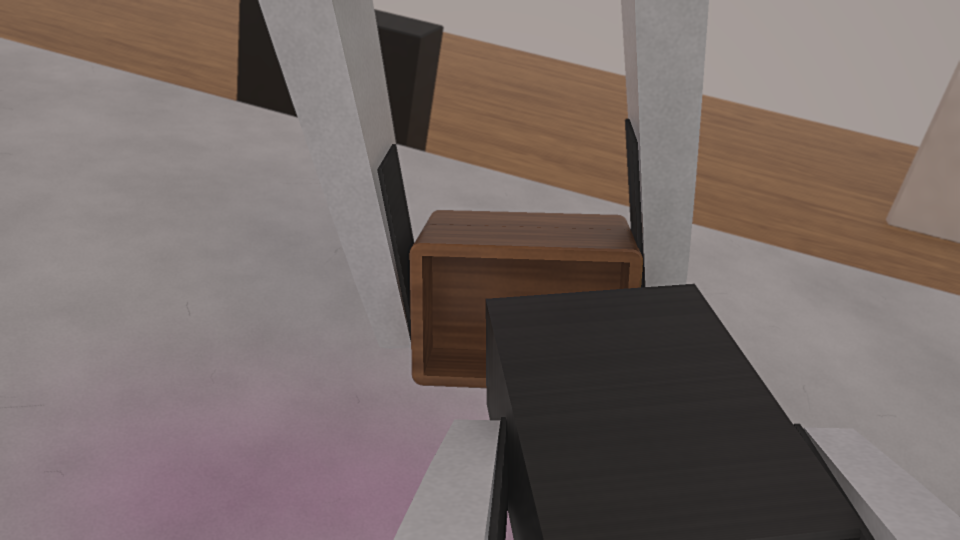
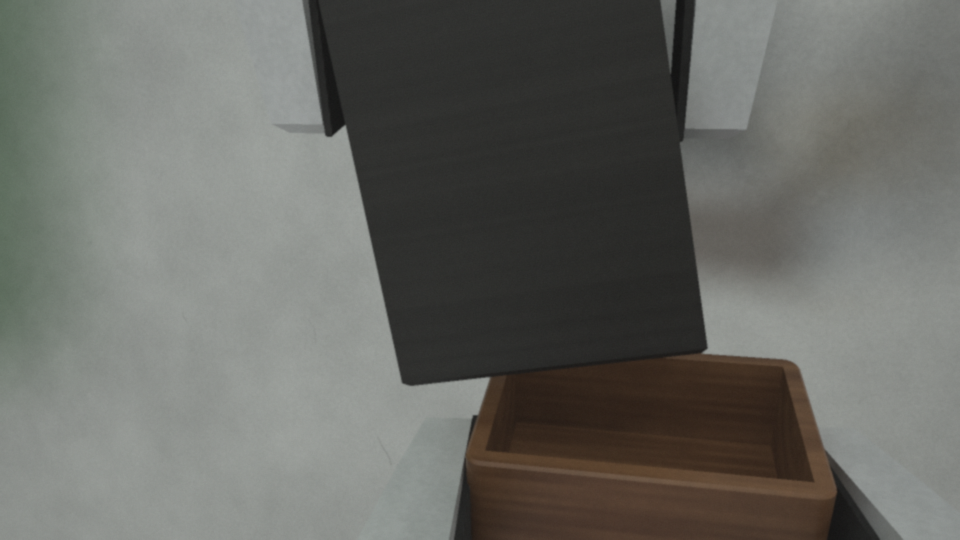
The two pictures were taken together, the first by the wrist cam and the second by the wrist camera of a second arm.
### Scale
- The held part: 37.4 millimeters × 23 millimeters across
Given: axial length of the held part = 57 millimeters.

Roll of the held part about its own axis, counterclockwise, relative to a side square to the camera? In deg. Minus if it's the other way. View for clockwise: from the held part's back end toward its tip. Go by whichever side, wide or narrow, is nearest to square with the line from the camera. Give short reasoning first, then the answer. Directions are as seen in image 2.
Across its tip, its midline runs from (431, 357) to (694, 325)
Square to the camera, that would run from (428, 364) to (692, 320)
So it's rolled about 8° clockwise
Answer: -8

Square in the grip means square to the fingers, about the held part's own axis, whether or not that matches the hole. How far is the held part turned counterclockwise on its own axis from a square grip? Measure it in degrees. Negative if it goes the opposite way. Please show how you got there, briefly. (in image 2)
Across its tip, its midline runs from (431, 357) to (694, 325)
Square in the fingers, that would run from (430, 358) to (694, 325)
So it's rolled about 1° clockwise
Answer: -1

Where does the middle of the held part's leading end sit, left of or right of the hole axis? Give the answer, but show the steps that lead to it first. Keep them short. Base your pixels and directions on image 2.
Tip at (558, 342), hole at (644, 405)
Gap along the axis ≈ 8.8 mm
Pushed straight in, it lands at (557, 396)
Its miss has a component of 86.7 px left
Scale that way ≈ 7.35 px/mm
Offset = 86.7 / 7.35 = 11.8 mm
Answer: Left

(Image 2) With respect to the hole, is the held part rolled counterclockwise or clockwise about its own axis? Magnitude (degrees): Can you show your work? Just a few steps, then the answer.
Across its tip, its midline runs from (431, 357) to (694, 325)
Matched to the hole, that would run from (432, 356) to (695, 327)
So it's rolled about 1° counterclockwise
Answer: Counterclockwise, 1 degree

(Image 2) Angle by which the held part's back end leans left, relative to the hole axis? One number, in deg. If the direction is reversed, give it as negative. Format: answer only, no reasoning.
+11

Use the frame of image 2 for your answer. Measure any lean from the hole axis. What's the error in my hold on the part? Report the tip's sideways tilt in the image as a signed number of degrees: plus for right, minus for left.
11°

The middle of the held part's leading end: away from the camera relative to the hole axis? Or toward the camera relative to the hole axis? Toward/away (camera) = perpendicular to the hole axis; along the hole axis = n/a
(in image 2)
Away

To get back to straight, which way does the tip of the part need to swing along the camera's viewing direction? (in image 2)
Away from the camera

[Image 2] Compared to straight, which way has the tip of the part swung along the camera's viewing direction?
Toward the camera
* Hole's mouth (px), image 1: (523, 320)
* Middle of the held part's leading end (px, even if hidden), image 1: (586, 342)
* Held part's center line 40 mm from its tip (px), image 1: (654, 506)
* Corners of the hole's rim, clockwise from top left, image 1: (421, 255), (630, 262), (621, 383), (423, 375)
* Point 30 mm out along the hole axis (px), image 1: (518, 388)
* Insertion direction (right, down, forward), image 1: [0.08, -0.30, 0.95]
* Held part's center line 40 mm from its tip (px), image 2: (505, 38)
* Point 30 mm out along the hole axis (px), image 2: (658, 199)
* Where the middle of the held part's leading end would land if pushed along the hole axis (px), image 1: (584, 325)

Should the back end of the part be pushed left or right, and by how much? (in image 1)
Left, 10°
